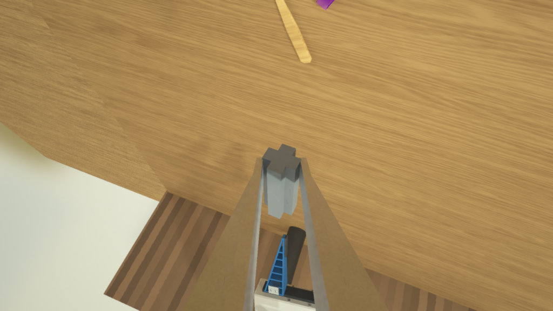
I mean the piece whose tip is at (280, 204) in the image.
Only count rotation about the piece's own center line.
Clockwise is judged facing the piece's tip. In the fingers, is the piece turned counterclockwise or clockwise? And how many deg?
Counterclockwise, 25°
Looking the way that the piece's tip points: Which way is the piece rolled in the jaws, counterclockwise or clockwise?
Clockwise
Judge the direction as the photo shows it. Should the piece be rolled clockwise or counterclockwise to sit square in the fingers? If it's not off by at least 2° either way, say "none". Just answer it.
Counterclockwise
